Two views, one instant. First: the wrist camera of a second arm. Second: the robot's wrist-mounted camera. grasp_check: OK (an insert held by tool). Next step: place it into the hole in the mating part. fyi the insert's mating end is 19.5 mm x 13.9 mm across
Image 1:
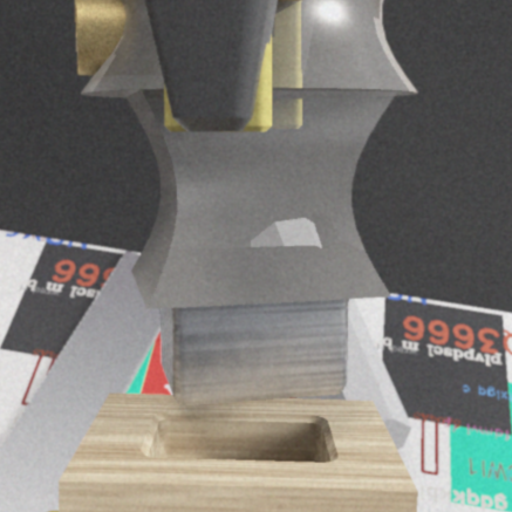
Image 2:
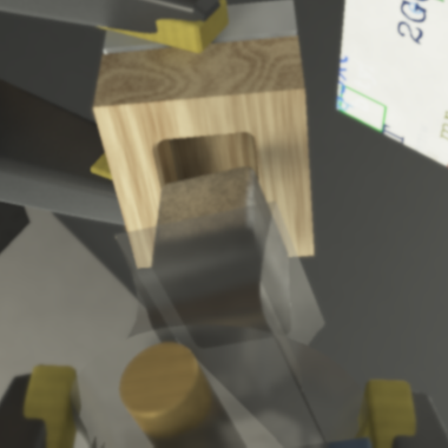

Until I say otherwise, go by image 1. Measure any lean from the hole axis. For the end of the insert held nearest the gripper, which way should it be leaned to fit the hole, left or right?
right
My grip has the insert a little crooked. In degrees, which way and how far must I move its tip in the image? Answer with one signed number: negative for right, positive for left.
2°
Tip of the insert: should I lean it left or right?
Left.
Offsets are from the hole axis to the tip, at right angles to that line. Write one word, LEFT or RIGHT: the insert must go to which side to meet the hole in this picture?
LEFT
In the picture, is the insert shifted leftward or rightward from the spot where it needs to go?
It's shifted rightward.
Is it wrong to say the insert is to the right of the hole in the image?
No
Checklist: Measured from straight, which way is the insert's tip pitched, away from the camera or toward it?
The tip is pitched 2° away from the camera.
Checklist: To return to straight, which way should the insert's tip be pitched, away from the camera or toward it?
The tip should be pitched 2° toward the camera.
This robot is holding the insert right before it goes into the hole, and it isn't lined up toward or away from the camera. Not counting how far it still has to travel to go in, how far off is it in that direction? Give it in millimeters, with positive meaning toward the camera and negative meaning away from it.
-2.0 mm
